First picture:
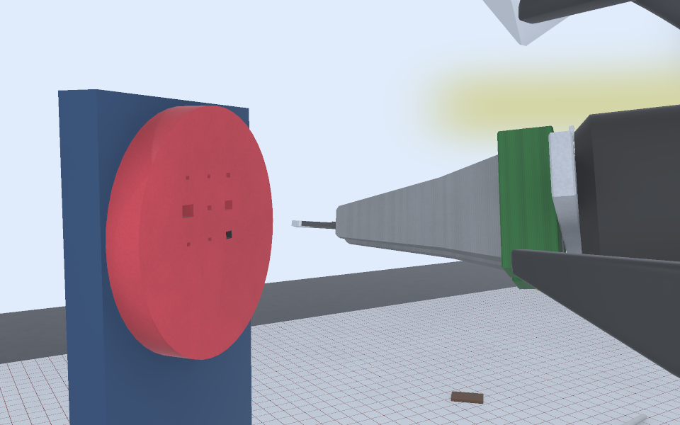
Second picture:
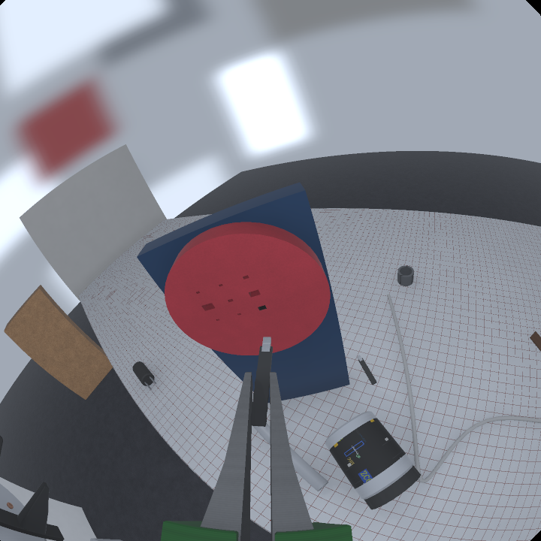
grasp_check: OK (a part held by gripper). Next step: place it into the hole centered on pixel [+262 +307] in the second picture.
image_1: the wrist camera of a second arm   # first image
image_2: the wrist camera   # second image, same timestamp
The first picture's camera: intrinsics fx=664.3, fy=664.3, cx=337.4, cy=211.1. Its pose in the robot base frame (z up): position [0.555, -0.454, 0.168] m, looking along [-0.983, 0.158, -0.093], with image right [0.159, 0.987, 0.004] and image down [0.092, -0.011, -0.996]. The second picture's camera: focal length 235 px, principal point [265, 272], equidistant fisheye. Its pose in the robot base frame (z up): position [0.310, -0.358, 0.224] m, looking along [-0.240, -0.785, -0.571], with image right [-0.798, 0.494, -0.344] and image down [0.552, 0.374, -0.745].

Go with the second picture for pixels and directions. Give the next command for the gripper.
Swing the part's rear end 7 degrees right, pivoting on its tip. Twist it 14 degrees counterclockwise, as seen from its rear end. Shift the part 1.9 mm left and 6.1 mm farther from the camera. Then slide it straight in.

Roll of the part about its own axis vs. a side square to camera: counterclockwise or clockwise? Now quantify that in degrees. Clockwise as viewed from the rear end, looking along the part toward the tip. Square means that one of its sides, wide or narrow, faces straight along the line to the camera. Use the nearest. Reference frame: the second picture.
Unclear from this view: probably between 2 degrees counterclockwise and 54 degrees counterclockwise. A closer look or another angle would help.

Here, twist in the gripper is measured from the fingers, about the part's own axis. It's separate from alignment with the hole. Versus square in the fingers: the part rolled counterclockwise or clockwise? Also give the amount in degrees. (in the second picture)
Unclear from this view: somewhere between 8 degrees clockwise and 29 degrees counterclockwise. A closer look or another angle would help.

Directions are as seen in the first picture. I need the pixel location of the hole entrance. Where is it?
[228, 234]

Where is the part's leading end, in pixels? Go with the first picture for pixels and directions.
[294, 223]

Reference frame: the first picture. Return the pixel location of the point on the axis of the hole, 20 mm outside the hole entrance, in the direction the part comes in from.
[274, 237]

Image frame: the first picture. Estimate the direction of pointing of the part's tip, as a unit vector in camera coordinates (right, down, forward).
[-0.88, -0.04, 0.47]

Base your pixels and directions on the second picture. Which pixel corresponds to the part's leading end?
[267, 338]

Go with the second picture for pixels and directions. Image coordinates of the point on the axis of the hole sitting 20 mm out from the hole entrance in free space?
[263, 335]

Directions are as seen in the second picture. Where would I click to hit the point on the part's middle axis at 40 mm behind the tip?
[258, 420]

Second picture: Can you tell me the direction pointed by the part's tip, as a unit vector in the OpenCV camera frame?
[0.09, -0.62, 0.78]

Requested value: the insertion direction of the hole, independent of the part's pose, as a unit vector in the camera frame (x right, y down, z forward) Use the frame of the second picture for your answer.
[-0.04, -0.60, 0.80]

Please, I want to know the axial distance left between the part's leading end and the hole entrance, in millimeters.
26.5 mm

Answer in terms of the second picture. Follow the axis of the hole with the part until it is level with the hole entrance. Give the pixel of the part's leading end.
[265, 300]

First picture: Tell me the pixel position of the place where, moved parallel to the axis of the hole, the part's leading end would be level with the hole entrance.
[233, 220]

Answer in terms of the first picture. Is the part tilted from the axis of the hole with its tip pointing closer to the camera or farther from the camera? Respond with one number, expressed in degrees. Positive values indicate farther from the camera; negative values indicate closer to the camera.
7

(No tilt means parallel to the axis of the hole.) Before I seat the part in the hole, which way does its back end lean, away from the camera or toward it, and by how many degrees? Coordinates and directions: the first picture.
Toward the camera, by 7 degrees.
